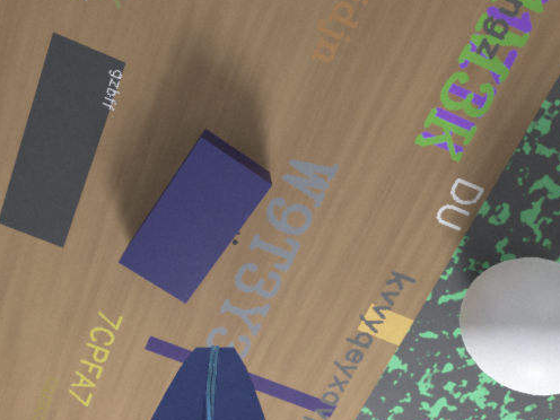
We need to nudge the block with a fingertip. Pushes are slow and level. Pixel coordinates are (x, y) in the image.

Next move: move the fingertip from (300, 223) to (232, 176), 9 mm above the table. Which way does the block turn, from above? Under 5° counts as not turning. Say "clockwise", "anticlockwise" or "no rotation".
anticlockwise

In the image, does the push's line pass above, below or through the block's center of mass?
Above it

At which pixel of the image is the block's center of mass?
(195, 216)

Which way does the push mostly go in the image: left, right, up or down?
left
